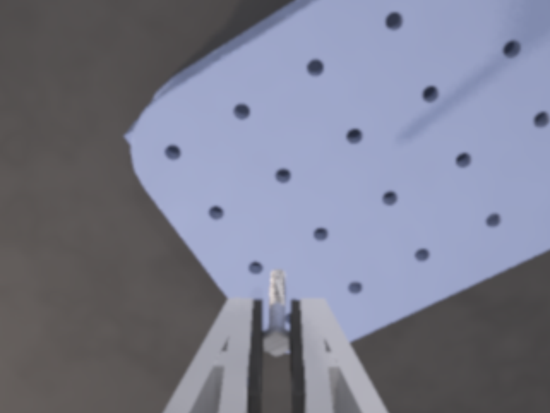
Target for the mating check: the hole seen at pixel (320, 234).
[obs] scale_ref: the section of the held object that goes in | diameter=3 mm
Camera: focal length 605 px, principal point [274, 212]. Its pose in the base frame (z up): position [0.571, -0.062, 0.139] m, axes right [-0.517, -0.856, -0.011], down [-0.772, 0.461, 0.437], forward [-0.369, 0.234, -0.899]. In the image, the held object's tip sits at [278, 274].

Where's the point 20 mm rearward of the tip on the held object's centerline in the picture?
[276, 336]

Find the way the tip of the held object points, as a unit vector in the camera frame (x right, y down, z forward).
[0.02, -0.44, 0.90]

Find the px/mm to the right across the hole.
4.4

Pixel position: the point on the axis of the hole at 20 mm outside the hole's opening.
[326, 282]

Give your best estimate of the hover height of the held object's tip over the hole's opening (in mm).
17.1 mm

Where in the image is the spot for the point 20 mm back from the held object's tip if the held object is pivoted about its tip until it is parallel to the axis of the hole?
[277, 336]

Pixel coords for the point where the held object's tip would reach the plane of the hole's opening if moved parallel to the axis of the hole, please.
[278, 234]

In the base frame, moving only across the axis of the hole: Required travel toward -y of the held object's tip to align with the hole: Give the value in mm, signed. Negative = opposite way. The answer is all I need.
8.3

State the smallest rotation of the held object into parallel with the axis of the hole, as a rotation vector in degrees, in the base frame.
[0, 0, 0]

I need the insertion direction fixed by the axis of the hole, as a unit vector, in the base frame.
[0.00, 0.00, -1.00]

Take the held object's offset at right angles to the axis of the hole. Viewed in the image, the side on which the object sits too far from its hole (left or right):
Left

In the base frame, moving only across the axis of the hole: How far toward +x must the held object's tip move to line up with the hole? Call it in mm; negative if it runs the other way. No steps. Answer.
-4.9

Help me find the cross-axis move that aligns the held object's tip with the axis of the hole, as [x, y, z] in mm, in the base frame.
[-4.9, -8.3, 0.0]
